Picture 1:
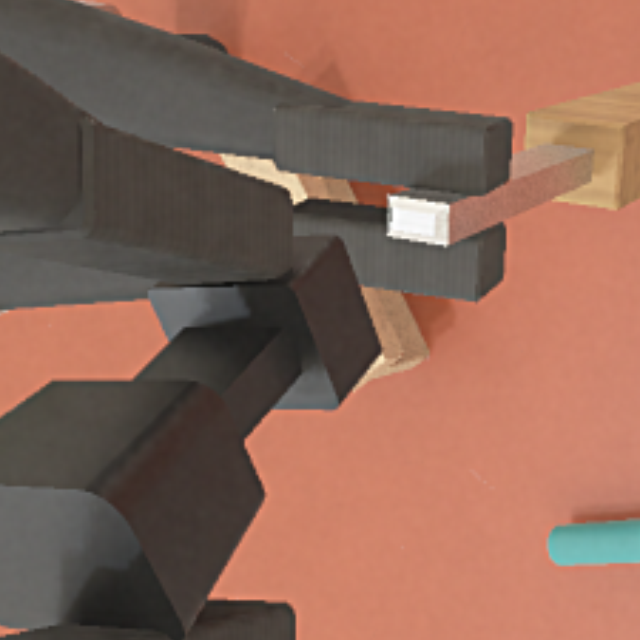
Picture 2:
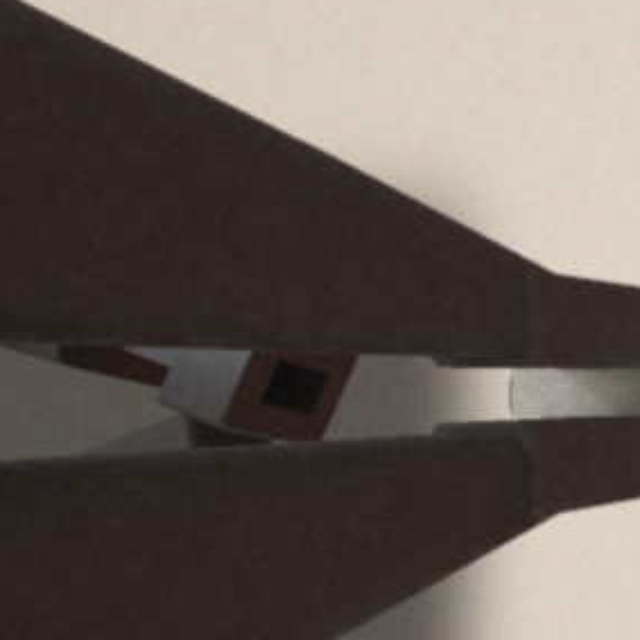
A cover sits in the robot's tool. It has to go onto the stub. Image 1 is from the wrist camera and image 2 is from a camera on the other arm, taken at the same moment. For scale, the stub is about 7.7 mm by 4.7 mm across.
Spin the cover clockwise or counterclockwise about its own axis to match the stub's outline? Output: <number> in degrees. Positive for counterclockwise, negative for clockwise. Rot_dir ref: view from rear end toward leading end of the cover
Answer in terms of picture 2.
-12
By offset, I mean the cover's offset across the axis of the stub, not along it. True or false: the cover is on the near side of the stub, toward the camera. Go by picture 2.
False
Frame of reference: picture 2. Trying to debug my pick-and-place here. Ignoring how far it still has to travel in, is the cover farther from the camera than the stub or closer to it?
Farther
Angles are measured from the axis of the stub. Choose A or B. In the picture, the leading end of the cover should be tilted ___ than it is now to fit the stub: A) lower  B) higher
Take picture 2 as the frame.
B
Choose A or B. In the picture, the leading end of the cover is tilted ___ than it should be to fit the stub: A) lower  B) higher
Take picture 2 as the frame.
A
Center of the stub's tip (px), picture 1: [412, 222]
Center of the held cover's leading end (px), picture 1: [293, 296]
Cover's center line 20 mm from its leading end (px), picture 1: [172, 425]
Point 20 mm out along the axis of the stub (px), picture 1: [323, 256]
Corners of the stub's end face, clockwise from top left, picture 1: [392, 208], [434, 215], [433, 236], [391, 229]
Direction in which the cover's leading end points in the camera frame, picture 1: [0.36, -0.60, 0.72]
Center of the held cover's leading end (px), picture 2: [295, 388]
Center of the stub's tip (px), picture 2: [523, 394]
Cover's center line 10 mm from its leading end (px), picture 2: [227, 362]
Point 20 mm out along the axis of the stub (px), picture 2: [359, 396]
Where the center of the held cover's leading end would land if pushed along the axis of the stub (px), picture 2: [540, 384]
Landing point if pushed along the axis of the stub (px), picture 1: [438, 235]
